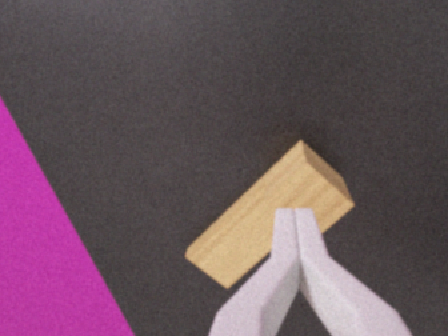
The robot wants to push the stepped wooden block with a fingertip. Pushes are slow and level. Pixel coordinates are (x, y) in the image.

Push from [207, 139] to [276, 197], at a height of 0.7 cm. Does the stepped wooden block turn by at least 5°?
No.
